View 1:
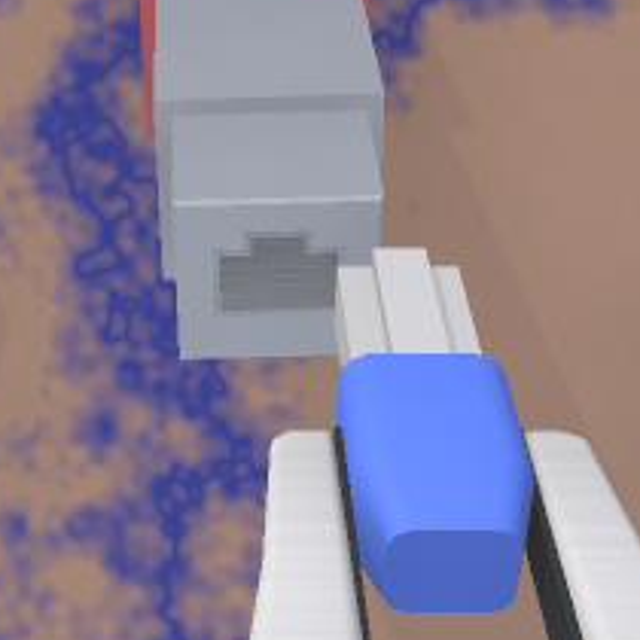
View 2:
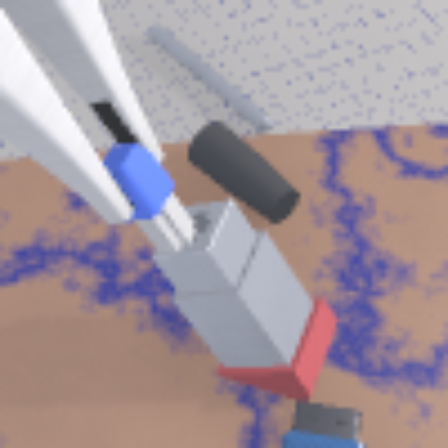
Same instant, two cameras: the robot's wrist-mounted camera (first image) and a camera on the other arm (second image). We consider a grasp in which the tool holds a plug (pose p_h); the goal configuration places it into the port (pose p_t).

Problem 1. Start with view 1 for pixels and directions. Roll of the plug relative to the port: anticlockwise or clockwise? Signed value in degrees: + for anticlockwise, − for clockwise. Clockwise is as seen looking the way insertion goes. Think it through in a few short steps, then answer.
Across its leading end, its midline runs from (335, 292) to (455, 292)
Matched to the port, that would run from (335, 294) to (455, 291)
So it's rolled about 2° clockwise
=> -2

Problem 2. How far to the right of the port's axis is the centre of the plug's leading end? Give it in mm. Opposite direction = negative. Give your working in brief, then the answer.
Leading end at (395, 292), port at (278, 282)
Gap along the axis ≈ 6.5 mm
Pushed straight in, it lands at (386, 250)
Its miss has a component of 111.3 px to the right
Scale that way ≈ 9.85 px/mm
Offset = 111.3 / 9.85 = 11.3 mm
=> 11.3

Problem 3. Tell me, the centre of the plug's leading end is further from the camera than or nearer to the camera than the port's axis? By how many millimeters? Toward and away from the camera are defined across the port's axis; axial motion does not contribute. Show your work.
View 1: leading end at (395, 292), port at (278, 282)
View 2: leading end at (177, 238), port at (192, 228)
Let g be the gap along the axis, d the offset away from view 1's camera, and s the offset to the right in view 1
s ≈ 11.3 mm
In view 1 it looks 1.9 mm out along the axis: 0.64 g + 0.77 d - 0.04 s = 1.9
In view 2 it looks -5.1 mm across the axis (right is positive): -0.79 d - 0.61 s = -5.1
Solving: g = 6.4 mm, d = -2.3 mm
=> 2.3 mm nearer

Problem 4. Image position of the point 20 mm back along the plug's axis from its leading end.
(426, 446)

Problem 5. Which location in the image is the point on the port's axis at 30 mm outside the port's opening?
(301, 513)

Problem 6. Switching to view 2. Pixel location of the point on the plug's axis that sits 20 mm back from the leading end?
(141, 189)

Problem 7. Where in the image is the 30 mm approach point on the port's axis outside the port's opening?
(139, 155)

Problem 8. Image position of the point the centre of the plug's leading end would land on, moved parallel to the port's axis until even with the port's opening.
(189, 254)
